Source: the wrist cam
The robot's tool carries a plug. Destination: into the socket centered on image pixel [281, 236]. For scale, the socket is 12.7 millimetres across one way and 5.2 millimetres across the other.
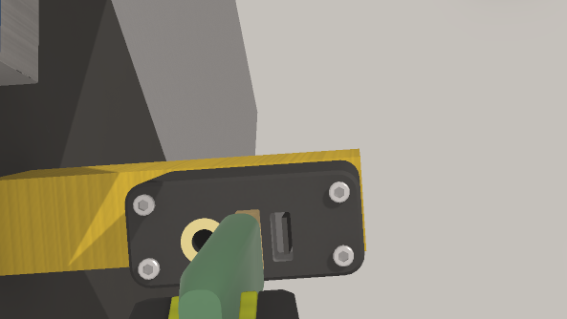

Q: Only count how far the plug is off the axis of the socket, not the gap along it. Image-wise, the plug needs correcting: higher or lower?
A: Lower

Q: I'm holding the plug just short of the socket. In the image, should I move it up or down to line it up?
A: down

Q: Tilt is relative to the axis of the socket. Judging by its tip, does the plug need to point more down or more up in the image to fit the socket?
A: down

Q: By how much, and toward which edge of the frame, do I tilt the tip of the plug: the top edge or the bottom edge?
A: 3° toward the bottom edge

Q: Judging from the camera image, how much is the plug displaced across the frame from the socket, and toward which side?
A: 1.3 mm toward the left

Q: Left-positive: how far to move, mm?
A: -1.3 mm

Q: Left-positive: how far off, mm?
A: 1.3 mm
